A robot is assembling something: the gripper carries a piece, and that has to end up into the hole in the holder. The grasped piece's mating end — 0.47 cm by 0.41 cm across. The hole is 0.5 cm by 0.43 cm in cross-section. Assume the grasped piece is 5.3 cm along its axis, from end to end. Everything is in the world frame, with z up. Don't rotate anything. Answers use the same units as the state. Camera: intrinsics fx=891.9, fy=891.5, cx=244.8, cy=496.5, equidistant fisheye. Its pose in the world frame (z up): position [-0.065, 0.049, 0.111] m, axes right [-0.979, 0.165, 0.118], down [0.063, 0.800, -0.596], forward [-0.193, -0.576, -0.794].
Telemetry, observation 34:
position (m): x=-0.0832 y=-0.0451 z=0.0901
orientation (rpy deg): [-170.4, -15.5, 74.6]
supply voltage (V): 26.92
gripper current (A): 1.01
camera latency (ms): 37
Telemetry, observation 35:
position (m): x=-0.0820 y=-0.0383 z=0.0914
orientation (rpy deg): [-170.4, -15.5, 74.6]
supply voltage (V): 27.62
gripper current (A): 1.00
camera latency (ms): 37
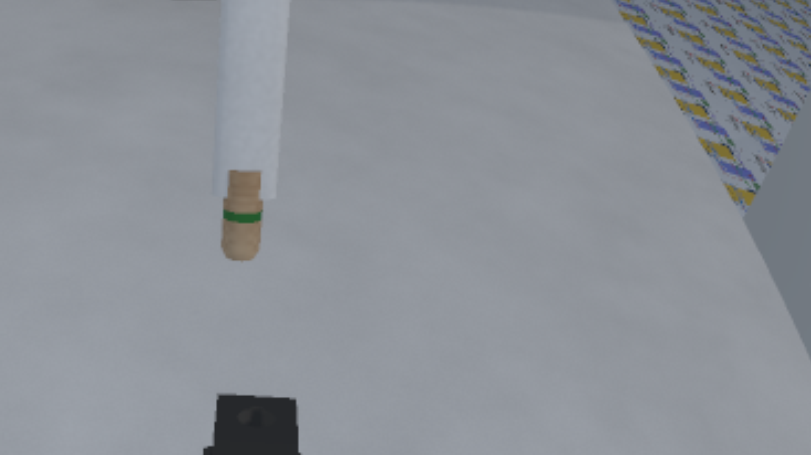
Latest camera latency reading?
37 ms

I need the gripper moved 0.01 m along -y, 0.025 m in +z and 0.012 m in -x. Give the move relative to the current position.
x=-0.0120 y=-0.0100 z=0.0250

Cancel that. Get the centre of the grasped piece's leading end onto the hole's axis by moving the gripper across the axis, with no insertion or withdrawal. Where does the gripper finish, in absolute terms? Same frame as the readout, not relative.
x=-0.0849 y=-0.0375 z=0.0917

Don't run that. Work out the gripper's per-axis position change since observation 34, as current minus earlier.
x=0.0012 y=0.0068 z=0.0013
